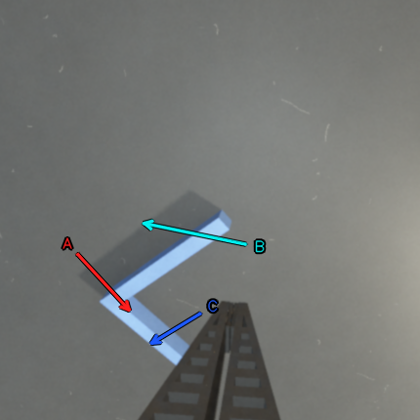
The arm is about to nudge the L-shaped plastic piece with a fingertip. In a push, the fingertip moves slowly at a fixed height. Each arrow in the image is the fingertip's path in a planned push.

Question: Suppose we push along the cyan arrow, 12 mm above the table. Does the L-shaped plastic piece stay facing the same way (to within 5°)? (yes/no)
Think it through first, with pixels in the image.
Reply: The push goes from (245, 244) to (144, 223).
In the image, it goes mostly left.
The center of mass is at (162, 298).
The push's line passes above the center of mass.
Pushing left, above the center of mass, turns it counterclockwise.
Answer: no
